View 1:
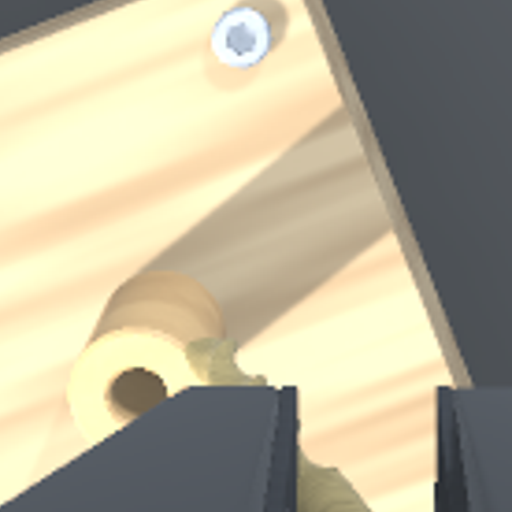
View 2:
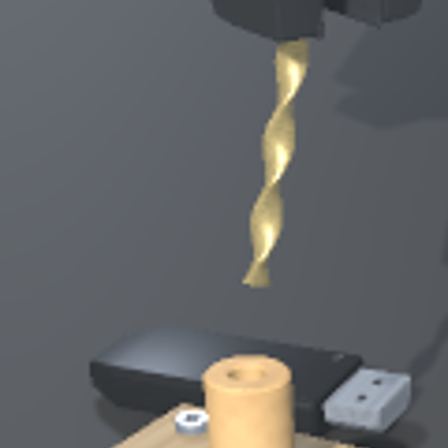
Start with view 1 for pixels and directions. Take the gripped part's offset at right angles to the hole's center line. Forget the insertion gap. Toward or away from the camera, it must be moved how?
Away from the camera
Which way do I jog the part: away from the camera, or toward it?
away
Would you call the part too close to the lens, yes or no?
Yes
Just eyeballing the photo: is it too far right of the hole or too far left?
It's too far right.
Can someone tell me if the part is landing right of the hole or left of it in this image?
It's landing right of it.
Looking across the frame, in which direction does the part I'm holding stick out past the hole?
To the right.
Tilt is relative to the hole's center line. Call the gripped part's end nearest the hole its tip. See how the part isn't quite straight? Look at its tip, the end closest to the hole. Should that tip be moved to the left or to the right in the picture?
Right
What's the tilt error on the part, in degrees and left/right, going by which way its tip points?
14.1° left
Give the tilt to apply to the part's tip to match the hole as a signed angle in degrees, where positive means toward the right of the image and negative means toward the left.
+14.1°
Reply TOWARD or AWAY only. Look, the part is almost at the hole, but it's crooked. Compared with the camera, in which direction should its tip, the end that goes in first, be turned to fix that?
TOWARD
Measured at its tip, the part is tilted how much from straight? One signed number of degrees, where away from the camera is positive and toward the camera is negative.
+5.3°
